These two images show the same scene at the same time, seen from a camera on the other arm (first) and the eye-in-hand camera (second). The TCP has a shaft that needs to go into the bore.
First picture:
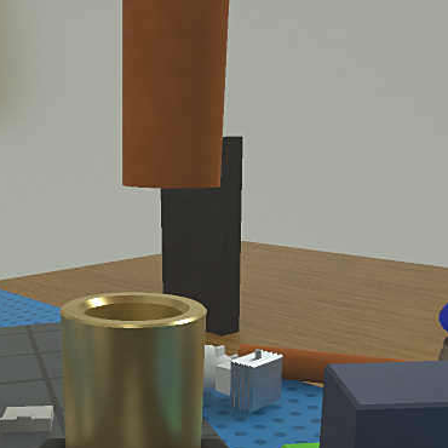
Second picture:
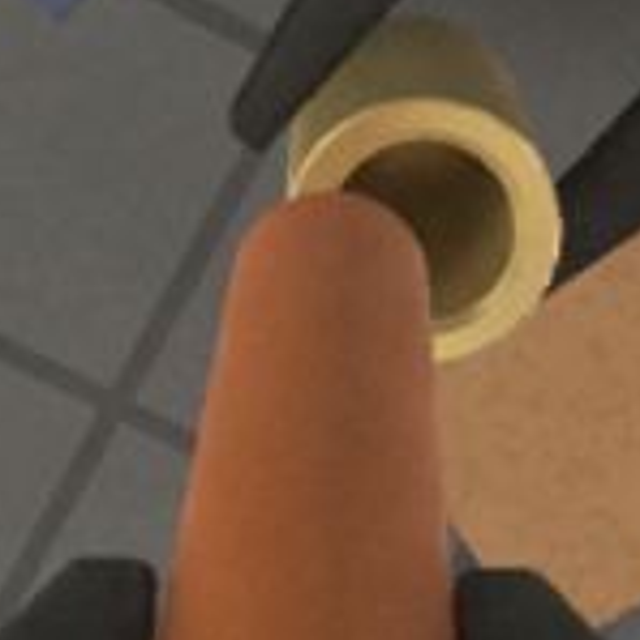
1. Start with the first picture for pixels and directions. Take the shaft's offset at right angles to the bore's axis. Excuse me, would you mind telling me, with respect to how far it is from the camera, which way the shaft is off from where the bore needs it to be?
Too far from the camera
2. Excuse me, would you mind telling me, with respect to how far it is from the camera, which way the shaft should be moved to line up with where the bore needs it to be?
Nearer the camera
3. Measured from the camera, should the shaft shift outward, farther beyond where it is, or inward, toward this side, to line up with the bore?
Inward
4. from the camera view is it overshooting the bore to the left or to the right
to the right
